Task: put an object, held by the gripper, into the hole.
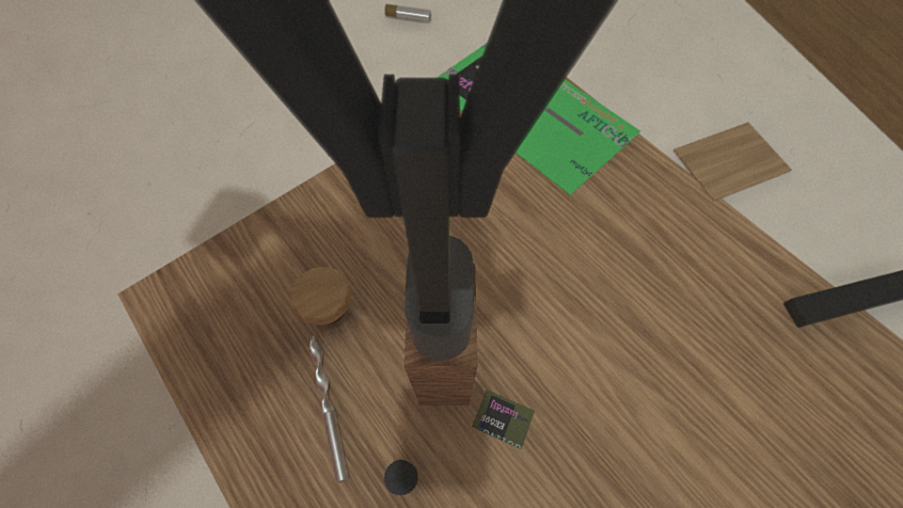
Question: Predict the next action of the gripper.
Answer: It's lined up and straight, so push it straight in.
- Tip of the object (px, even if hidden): [435, 288]
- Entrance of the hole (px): [435, 298]
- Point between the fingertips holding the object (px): [427, 189]
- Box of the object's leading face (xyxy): [421, 266, 447, 310]
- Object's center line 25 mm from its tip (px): [432, 256]
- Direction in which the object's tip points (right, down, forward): [0.00, 0.45, 0.89]
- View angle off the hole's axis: 21°
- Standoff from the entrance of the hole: 10.0 mm
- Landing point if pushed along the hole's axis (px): [435, 298]
